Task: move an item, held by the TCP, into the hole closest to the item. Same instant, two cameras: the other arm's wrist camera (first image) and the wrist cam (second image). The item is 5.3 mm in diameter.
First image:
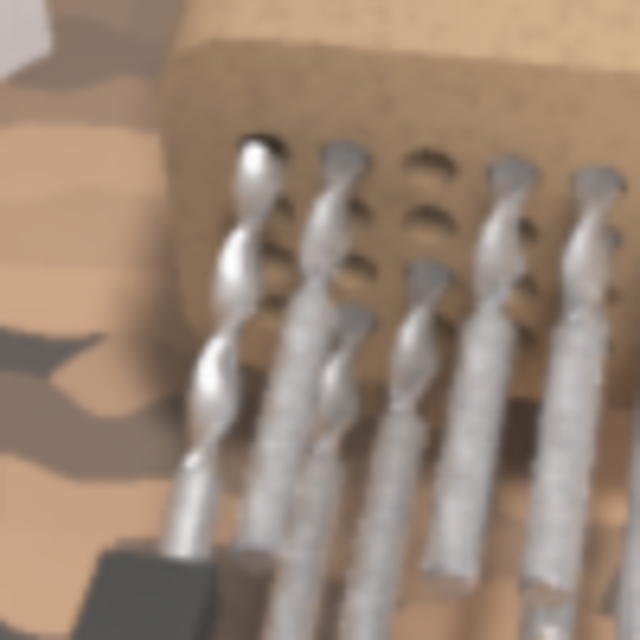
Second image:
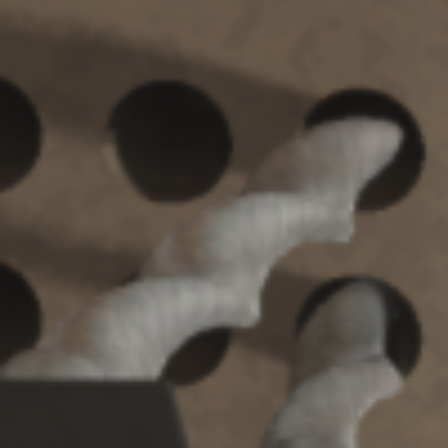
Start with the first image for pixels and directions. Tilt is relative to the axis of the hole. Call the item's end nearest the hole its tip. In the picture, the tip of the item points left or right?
left

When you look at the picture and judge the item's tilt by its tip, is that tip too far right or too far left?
The tip is too far left.

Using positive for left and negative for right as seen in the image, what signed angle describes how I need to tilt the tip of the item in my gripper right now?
-3°

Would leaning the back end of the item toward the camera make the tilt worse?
No
